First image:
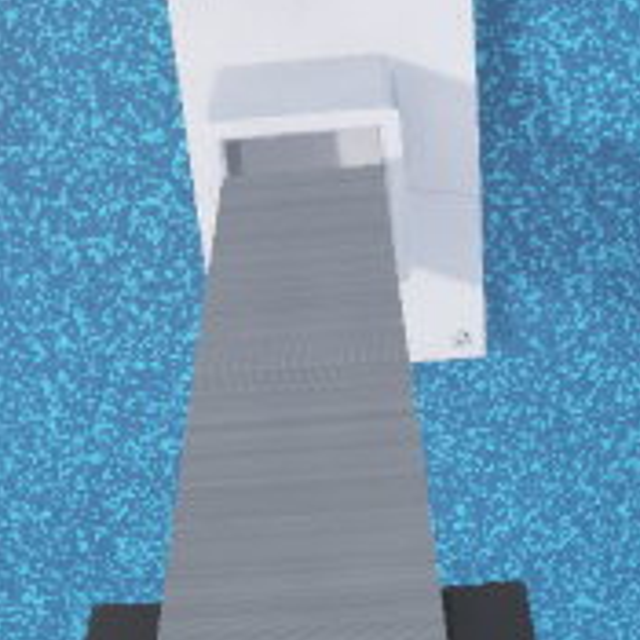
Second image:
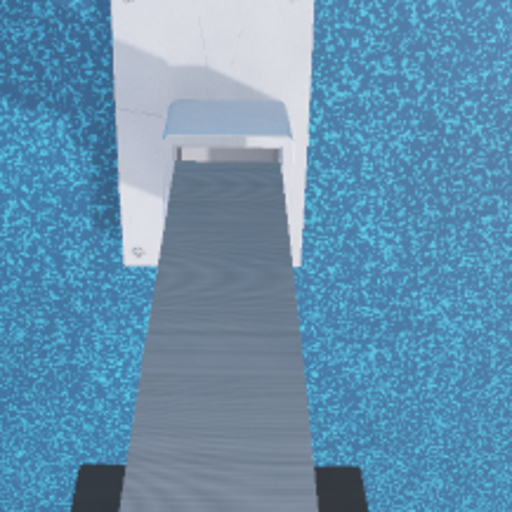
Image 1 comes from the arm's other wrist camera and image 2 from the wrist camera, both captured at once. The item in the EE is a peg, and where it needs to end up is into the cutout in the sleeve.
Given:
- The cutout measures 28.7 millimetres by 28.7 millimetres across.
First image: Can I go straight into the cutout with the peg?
Not yet. Move the peg 1.5 mm nearer to the camera. Then guide it straight in.

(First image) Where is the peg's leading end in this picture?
[309, 242]

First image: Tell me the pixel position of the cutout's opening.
[308, 206]

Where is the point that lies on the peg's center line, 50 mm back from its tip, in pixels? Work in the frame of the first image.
[310, 398]

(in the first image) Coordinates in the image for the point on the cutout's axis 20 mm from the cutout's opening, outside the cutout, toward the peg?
[308, 258]

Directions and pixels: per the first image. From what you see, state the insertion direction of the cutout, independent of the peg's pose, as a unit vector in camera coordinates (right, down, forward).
[0.00, -0.46, 0.89]

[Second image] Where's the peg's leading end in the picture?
[227, 208]

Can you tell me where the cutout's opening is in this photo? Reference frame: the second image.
[227, 195]

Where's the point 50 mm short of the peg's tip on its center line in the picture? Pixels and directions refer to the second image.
[225, 314]

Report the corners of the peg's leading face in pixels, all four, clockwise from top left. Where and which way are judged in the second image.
[175, 160], [281, 162], [277, 253], [177, 252]

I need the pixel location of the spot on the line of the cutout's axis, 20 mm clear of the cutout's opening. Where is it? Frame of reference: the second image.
[227, 228]

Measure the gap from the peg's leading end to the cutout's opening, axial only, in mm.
11.3 mm

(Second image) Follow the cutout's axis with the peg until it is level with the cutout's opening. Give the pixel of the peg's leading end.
[227, 190]

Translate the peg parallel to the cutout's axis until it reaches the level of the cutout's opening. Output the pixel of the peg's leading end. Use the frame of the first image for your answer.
[309, 214]

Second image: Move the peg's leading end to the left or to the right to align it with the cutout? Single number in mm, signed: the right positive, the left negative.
-0.1

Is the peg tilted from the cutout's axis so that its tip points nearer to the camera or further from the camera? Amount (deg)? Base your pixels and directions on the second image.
nearer, 1°
